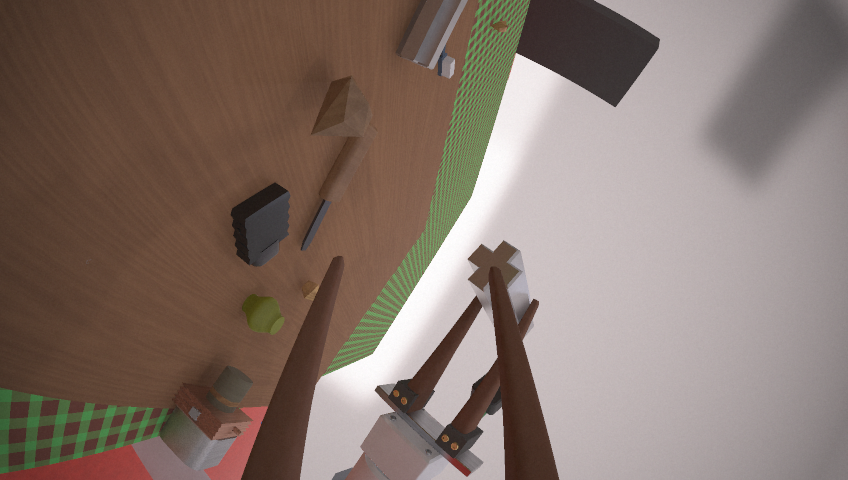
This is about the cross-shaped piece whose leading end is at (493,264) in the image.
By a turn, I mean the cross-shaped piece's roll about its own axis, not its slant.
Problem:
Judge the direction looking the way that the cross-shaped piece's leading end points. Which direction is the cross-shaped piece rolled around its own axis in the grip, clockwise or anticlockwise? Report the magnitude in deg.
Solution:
Anticlockwise, 5 degrees

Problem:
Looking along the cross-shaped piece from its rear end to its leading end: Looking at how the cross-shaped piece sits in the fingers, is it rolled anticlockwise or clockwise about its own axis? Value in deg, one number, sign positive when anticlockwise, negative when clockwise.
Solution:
+5
